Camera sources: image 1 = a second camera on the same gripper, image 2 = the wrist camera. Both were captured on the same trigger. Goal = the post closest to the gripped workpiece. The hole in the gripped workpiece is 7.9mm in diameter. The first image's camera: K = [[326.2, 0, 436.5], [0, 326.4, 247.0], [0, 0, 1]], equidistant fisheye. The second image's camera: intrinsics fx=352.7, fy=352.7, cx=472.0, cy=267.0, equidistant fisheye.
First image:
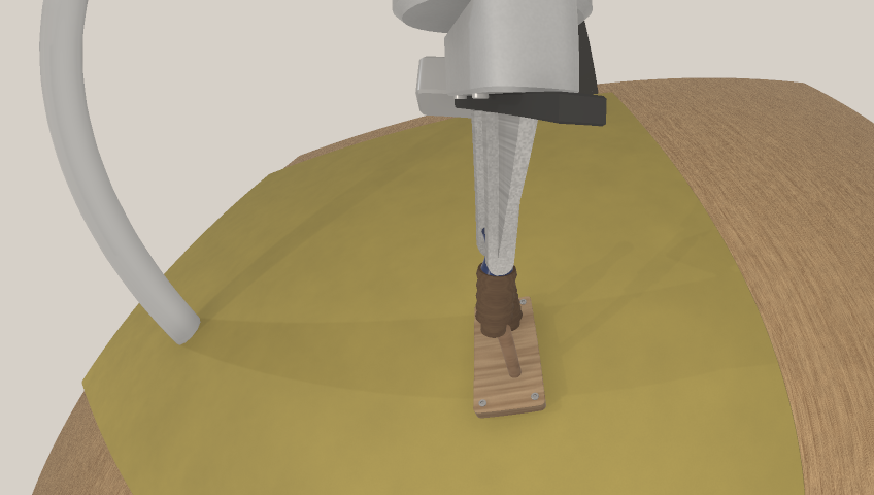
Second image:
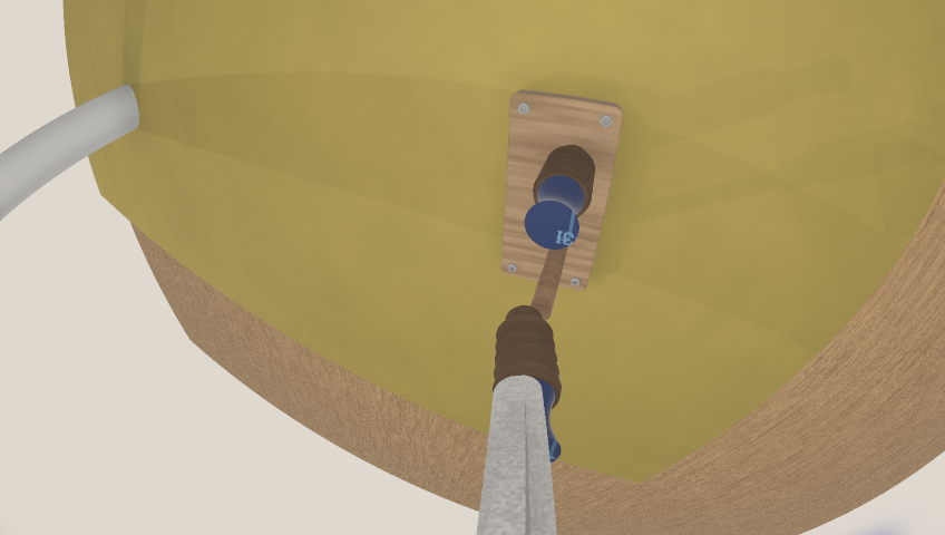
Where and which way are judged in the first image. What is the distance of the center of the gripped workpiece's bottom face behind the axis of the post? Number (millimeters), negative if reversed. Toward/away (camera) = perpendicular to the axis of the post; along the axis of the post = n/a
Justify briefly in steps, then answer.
The first image: leading end at (493, 330), post at (503, 329)
The second image: leading end at (523, 320), post at (539, 312)
Let g be the gap along the axis, d the offset away from the first image's camera, and s the offset to the right in the first image
s ≈ -4.6 mm
In the first image it looks 1.2 mm out along the axis: 0.62 g + 0.78 d + 0.02 s = 1.2
In the second image it looks 4.0 mm out along the axis: 0.7 g - 0.69 d - 0.19 s = 4.0
Solving: g = 3.4 mm, d = -1.1 mm
Final answer: -1.1

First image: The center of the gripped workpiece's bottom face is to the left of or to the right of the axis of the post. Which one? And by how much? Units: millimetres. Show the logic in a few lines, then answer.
Leading end at (493, 330), post at (503, 329)
Gap along the axis ≈ 3.5 mm
Pushed straight on, it lands at (494, 334)
Its miss has a component of 9.5 px to the left
Scale that way ≈ 2.09 px/mm
Offset = 9.5 / 2.09 = 4.5 mm
Final answer: 4.5 mm left

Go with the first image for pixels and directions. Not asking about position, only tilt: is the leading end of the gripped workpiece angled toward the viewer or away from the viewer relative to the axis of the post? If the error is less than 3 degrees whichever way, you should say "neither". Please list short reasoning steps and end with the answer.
Leading end at (493, 330)
20 mm back along its center line: (495, 295)
If it were straight, that would be at (484, 302)
The difference has a component of 5.1 px away from the viewer
At about 1.65 px/mm, that's 5.1 / 1.65 = 3.1 mm
Its back end leans asin(3.1 / 20) = 9° that way, so its leading end points toward the viewer
Final answer: toward

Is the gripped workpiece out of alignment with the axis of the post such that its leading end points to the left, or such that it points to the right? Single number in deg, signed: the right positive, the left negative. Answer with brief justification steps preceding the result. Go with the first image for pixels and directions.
Leading end at (493, 330)
20 mm back along its center line: (495, 295)
If it were straight, that would be at (484, 302)
The difference has a component of 13.1 px to the right
At about 2.31 px/mm, that's 13.1 / 2.31 = 5.7 mm
Its back end leans asin(5.7 / 20) = 17° that way, so its leading end points to the left
Final answer: -17
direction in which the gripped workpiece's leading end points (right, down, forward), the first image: [0.04, 0.90, 0.43]
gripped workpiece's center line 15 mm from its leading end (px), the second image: (525, 350)
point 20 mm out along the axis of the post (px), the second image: (524, 359)
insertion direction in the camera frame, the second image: [0.34, -0.58, 0.74]
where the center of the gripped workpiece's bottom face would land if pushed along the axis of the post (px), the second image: (526, 313)
